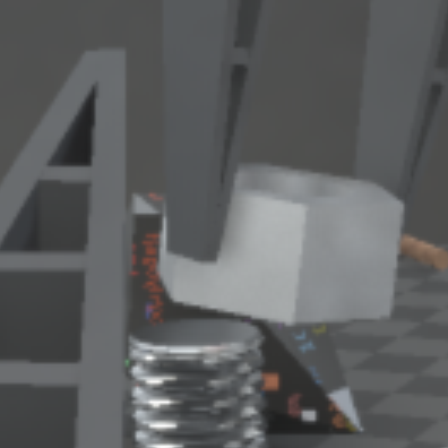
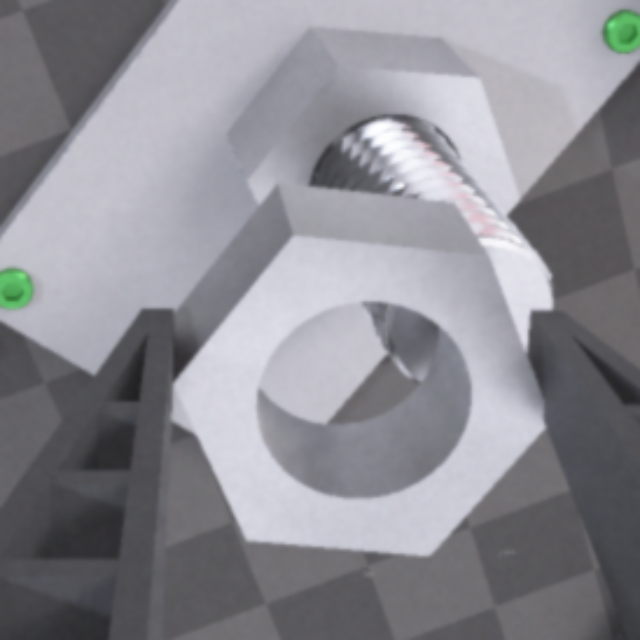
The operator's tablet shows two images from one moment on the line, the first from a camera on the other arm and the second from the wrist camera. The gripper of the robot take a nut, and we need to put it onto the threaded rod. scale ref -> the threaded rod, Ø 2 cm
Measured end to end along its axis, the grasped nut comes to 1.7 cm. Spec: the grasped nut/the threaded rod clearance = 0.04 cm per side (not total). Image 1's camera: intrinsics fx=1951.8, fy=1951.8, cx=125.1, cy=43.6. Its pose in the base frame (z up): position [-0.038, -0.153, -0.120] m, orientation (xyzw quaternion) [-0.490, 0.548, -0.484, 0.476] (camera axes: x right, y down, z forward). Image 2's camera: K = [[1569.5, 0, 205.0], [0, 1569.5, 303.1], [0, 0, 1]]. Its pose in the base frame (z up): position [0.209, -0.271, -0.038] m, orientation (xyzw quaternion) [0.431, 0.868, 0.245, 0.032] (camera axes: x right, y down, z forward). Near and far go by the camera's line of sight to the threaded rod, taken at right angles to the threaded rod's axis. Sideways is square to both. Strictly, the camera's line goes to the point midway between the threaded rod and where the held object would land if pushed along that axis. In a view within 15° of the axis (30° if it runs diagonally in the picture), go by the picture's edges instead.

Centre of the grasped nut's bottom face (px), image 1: (270, 296)
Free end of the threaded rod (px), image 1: (195, 332)
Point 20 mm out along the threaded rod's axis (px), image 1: (188, 195)
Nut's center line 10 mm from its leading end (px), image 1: (278, 230)
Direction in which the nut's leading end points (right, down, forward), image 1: [-0.11, 0.99, 0.08]
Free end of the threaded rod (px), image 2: (472, 320)
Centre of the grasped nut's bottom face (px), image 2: (341, 335)
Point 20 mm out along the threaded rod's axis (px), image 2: (535, 414)
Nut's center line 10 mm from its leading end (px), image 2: (354, 373)
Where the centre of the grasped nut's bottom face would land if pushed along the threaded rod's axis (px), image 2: (335, 323)
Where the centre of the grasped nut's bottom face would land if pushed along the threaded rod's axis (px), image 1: (271, 314)

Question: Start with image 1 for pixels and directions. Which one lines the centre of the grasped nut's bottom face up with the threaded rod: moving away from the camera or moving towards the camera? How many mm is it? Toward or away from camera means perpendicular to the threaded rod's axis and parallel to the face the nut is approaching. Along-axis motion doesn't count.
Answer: 10 mm towards

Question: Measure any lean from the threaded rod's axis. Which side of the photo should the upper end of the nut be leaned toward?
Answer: The left.
